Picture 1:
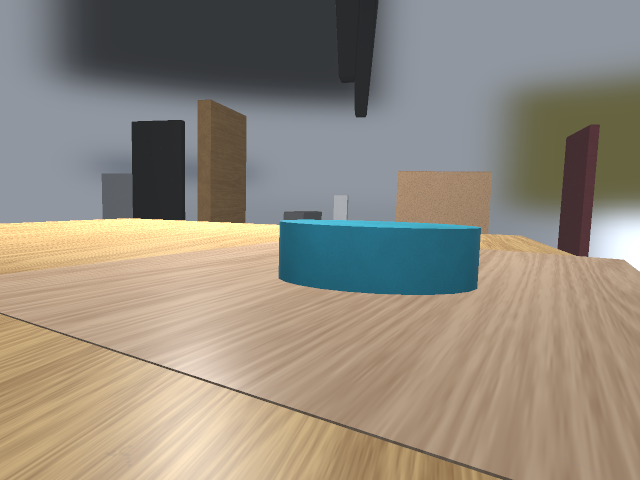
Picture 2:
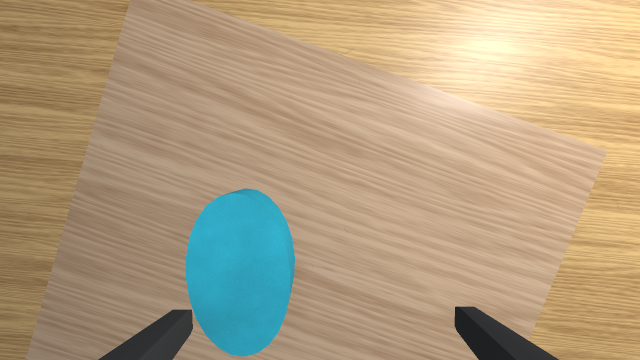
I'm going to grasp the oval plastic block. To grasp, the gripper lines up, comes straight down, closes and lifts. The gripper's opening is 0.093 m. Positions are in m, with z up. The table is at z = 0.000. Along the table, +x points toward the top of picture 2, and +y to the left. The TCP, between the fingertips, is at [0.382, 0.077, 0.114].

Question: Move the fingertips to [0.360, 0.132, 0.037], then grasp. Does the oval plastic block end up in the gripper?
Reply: No

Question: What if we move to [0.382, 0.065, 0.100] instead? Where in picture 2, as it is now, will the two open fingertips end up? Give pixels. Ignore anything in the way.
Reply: [239, 300] and [467, 298]

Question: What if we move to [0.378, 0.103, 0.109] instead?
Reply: [129, 323] and [378, 321]

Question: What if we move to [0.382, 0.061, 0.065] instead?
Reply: [265, 265] and [436, 263]

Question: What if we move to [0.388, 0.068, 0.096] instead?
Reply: [233, 280] and [453, 278]

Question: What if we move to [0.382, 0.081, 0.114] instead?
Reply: [182, 319] and [444, 316]

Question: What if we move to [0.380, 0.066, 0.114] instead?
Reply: [224, 326] and [486, 323]
